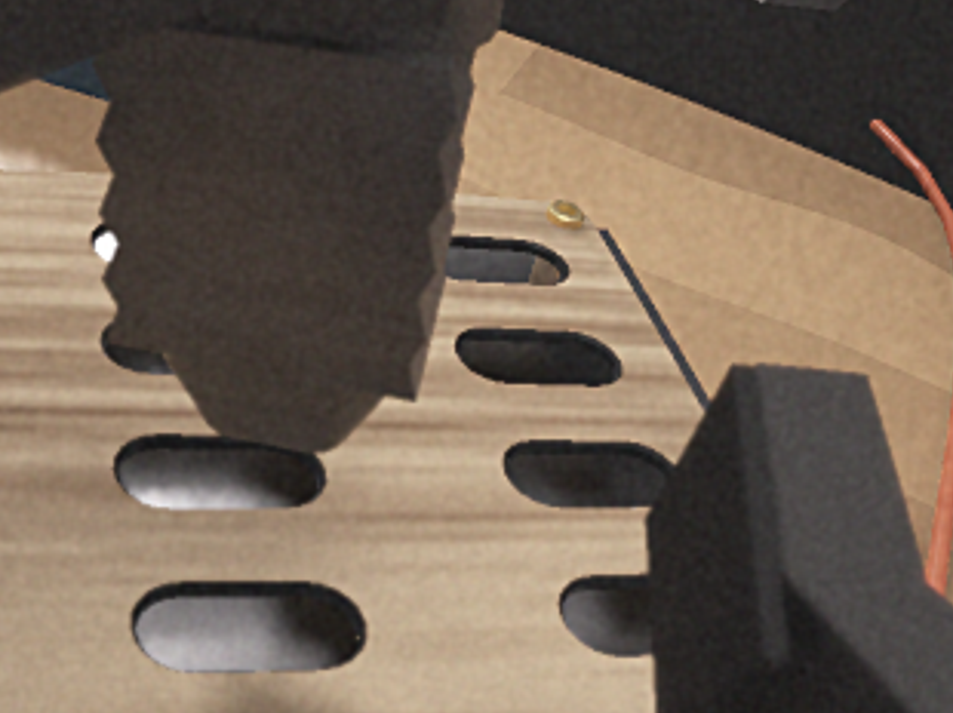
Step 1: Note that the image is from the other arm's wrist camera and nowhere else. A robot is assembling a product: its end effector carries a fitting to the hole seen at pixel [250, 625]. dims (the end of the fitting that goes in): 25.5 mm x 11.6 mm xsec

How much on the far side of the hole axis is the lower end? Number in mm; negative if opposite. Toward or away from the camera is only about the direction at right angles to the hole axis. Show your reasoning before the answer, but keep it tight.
Lower end at (275, 422), hole at (250, 625)
Gap along the axis ≈ 18.4 mm
Pushed straight in, it lands at (249, 537)
Its miss has a component of 85.3 px further from the camera
Scale that way ≈ 6.32 px/mm
Offset = 85.3 / 6.32 = 13.5 mm
So: 13.5
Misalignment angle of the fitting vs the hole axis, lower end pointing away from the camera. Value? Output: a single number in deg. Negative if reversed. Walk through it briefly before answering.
Lower end at (275, 422)
30 mm back along its center line: (289, 194)
If it were straight, that would be at (326, 190)
The difference has a component of 9.5 px nearer to the camera
At about 5.23 px/mm, that's 9.5 / 5.23 = 1.8 mm
Its back end leans asin(1.8 / 30) = 3° that way, so its lower end points further from the camera
So: 3
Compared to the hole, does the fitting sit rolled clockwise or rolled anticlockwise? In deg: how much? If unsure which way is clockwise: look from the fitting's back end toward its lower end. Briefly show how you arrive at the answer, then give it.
Across its lower end, its midline runs from (205, 408) to (345, 436)
Matched to the hole, that would run from (203, 427) to (345, 417)
So it's rolled about 23° clockwise
So: Clockwise, 23 deg
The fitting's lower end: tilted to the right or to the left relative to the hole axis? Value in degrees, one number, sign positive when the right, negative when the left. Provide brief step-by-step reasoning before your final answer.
Lower end at (275, 422)
30 mm back along its center line: (289, 194)
If it were straight, that would be at (326, 190)
The difference has a component of 35.2 px to the left
At about 10.42 px/mm, that's 35.2 / 10.42 = 3.4 mm
Its back end leans asin(3.4 / 30) = 7° that way, so its lower end points to the right
So: 7
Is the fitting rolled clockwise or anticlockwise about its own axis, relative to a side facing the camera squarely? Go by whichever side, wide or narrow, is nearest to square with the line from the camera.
Clockwise
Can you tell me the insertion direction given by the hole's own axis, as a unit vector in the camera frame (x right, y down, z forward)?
[-0.15, 0.74, 0.65]
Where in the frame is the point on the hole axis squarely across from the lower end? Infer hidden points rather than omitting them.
(278, 510)
